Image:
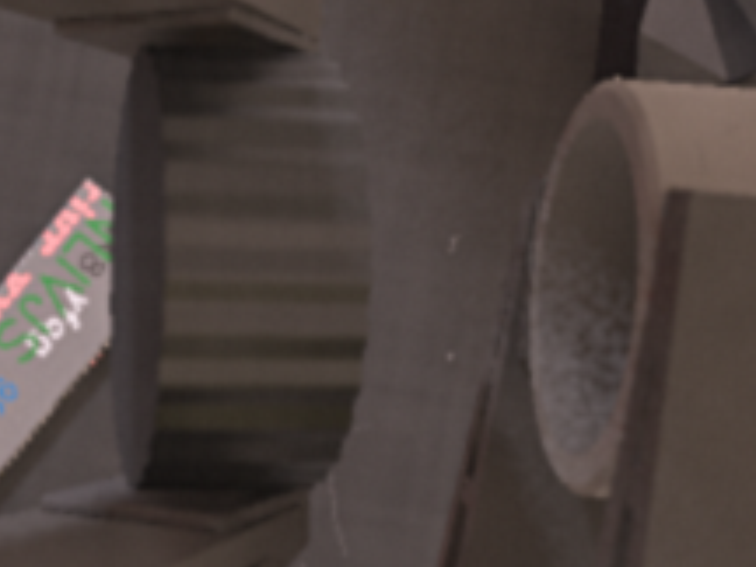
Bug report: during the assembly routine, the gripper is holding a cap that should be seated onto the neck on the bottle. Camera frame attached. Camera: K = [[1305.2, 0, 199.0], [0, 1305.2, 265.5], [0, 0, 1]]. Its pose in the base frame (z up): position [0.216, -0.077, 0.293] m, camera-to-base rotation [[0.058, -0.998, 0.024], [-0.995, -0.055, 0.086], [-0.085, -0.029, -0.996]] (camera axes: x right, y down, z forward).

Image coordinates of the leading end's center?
[306, 270]
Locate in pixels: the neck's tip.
[581, 286]
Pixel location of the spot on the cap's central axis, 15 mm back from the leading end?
[147, 267]
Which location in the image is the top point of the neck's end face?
[596, 89]
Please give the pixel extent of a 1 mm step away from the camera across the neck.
3.3
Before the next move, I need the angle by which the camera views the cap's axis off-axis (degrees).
75 deg
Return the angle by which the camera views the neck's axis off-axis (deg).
74 deg
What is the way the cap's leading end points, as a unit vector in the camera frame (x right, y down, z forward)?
[0.98, 0.02, 0.18]
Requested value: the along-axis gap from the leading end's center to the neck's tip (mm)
23.6 mm
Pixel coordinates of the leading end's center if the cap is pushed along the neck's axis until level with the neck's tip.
[557, 289]
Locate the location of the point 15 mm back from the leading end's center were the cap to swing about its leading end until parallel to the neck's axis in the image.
[146, 259]
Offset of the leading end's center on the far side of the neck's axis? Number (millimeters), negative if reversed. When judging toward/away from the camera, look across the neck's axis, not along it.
7.6
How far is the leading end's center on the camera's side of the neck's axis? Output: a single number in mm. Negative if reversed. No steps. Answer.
-7.6
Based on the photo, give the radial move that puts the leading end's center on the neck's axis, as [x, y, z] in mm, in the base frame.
[0.2, -0.6, 7.5]
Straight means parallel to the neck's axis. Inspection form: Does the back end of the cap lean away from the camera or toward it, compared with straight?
The back end leans 10° toward the camera.
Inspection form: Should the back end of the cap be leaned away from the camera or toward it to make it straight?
The back end should be leaned 10° away from the camera.
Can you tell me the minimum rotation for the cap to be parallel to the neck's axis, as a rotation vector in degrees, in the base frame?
[-10, 0, -3]
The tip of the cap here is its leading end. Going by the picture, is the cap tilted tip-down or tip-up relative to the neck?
tip-up
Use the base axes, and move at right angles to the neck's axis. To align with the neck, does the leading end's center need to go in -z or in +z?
+z
